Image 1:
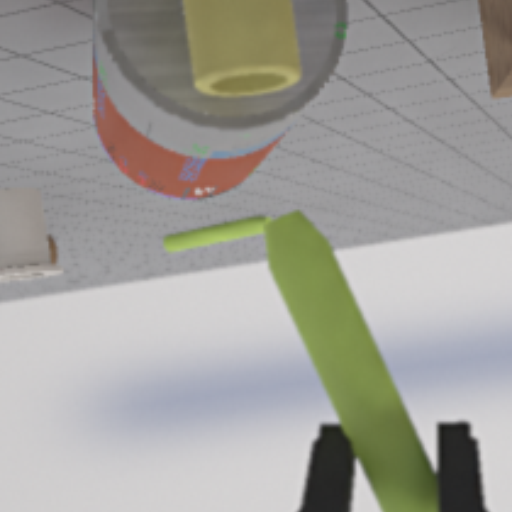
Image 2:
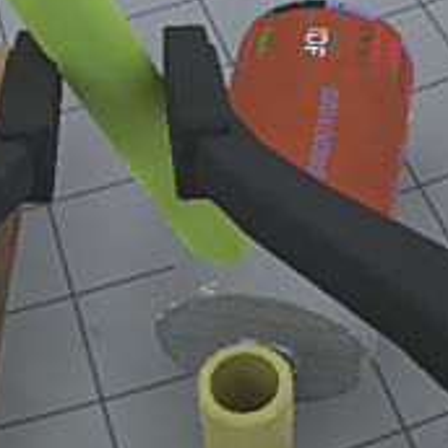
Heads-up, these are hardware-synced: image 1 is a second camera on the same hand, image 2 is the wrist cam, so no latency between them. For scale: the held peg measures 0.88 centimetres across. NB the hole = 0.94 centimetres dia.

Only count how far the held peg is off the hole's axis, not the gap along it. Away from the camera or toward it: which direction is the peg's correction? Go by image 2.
Toward the camera.

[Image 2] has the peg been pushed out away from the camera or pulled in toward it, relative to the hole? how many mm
pushed out away from the camera, 12 mm

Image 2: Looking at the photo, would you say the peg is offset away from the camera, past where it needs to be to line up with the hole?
Yes

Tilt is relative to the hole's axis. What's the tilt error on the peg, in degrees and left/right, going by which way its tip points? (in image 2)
17° right
